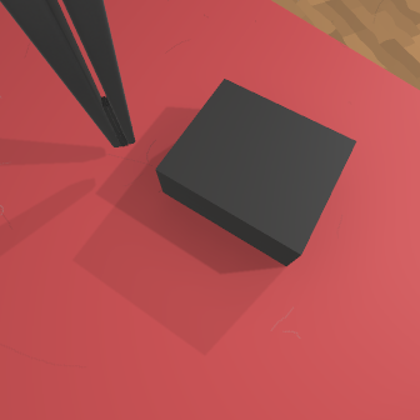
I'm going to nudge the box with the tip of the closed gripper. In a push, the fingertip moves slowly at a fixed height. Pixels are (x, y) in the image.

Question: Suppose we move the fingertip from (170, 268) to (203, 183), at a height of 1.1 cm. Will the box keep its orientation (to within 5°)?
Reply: No
